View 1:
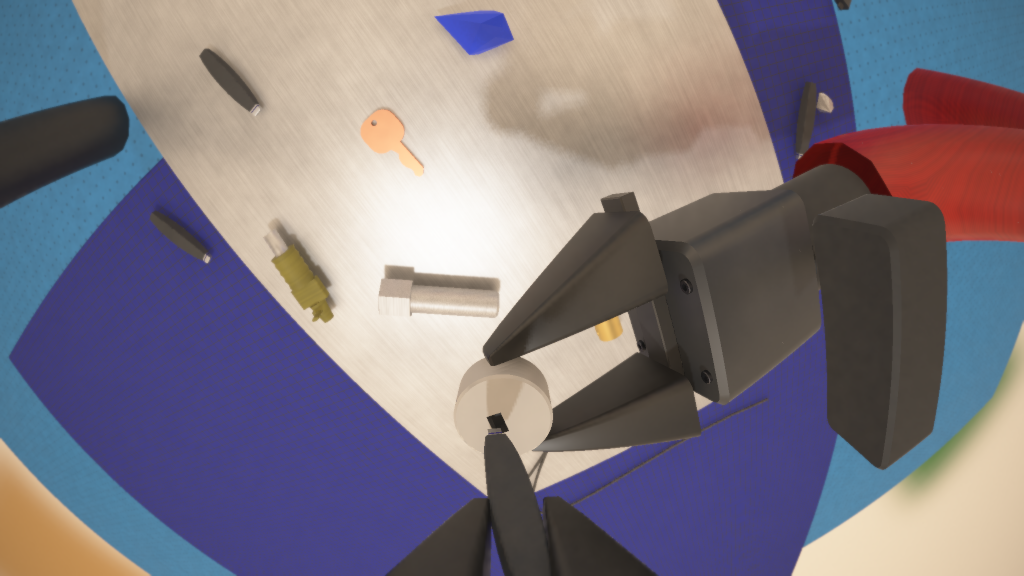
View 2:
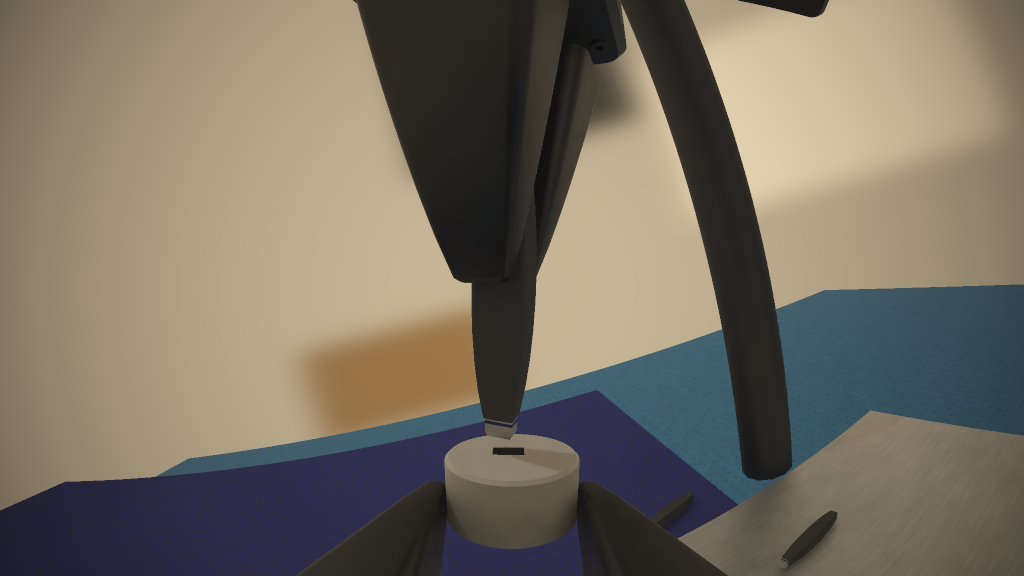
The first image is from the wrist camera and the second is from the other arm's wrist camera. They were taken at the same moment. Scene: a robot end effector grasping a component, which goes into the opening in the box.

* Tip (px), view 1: (494, 436)
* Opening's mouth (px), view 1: (497, 424)
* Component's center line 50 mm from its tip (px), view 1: (522, 549)
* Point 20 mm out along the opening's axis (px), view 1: (496, 463)
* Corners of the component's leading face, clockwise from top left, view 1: (488, 429), (499, 427), (500, 443), (489, 444)
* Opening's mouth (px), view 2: (508, 451)
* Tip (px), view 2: (501, 434)
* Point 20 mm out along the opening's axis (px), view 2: (508, 367)
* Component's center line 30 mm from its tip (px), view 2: (503, 309)
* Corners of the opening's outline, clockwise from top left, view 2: (493, 447), (523, 447), (524, 454), (492, 454)
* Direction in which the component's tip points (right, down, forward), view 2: [-0.03, 0.99, 0.16]
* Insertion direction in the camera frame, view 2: [0.00, 1.00, -0.01]
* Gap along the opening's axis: 3.5 mm
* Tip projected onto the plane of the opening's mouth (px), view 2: (501, 448)
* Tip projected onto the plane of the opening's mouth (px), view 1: (494, 430)

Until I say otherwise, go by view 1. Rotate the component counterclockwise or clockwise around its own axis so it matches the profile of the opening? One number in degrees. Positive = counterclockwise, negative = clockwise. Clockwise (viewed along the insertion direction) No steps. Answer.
+19

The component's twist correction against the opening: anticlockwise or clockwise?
The twist correction is anticlockwise.

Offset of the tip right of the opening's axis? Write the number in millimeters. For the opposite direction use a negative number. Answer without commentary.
-0.9

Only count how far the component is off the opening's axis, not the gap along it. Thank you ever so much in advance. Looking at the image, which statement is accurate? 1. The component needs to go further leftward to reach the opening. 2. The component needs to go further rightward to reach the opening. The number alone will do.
2

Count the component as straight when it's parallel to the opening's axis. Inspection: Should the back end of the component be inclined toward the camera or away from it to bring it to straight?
The back end should be inclined 5° away from the camera.

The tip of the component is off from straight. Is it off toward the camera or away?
away

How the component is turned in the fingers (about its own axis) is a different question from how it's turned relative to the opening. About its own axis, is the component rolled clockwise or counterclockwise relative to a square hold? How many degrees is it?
Counterclockwise, 1°

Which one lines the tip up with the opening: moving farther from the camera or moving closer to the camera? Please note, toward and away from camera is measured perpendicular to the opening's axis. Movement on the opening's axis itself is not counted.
Closer

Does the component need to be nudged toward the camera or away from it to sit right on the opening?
Toward it

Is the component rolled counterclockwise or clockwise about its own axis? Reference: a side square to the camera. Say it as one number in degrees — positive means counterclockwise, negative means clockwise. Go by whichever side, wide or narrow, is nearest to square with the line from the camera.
-8

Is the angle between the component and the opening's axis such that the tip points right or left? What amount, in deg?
Left, 8°

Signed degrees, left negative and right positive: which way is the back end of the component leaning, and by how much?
+8°

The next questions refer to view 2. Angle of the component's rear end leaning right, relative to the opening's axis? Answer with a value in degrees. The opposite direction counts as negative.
+1

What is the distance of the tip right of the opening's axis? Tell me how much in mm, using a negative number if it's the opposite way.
-1.7
